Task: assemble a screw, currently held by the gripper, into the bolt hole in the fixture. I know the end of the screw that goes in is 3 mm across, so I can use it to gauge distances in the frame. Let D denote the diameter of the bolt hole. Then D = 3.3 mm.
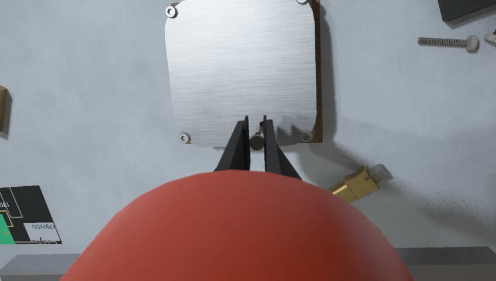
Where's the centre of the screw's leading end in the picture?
(258, 128)
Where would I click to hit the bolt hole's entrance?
(262, 124)
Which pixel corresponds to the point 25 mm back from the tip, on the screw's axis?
(256, 142)
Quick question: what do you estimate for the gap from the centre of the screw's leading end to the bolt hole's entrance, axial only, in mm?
3 mm
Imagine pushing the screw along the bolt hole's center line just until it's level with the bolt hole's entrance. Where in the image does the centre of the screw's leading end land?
(259, 127)
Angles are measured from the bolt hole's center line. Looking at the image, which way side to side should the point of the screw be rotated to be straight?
Right
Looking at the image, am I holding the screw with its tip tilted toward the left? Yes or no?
Yes
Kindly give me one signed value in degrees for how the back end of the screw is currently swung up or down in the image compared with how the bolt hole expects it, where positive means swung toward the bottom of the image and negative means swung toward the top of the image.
+4°
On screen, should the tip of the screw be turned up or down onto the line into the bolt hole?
down
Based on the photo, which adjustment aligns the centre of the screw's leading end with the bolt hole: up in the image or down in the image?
up
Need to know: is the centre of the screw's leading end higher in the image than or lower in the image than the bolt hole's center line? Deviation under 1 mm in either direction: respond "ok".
lower
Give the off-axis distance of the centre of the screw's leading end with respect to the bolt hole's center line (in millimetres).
3 mm
